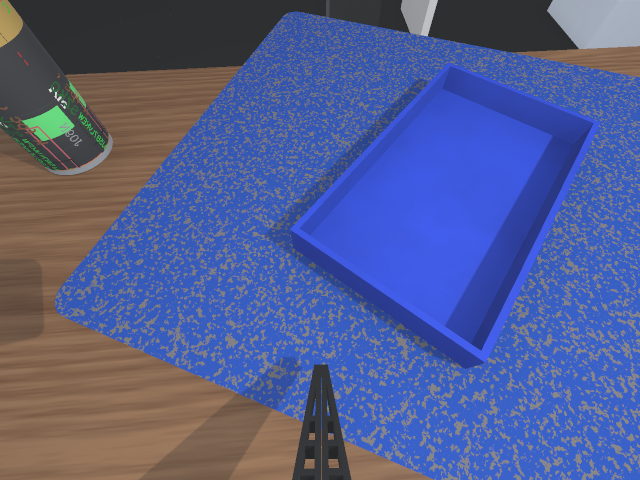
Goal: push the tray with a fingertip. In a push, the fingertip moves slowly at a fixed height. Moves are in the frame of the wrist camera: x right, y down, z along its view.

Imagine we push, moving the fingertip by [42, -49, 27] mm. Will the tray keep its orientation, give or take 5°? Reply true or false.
true

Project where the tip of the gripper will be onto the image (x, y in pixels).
[393, 266]

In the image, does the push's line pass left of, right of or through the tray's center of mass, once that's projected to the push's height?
Through it

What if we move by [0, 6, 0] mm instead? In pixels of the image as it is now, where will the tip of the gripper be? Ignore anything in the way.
[320, 382]

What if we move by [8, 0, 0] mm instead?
[337, 369]

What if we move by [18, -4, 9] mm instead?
[356, 355]

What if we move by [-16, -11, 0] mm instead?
[289, 347]
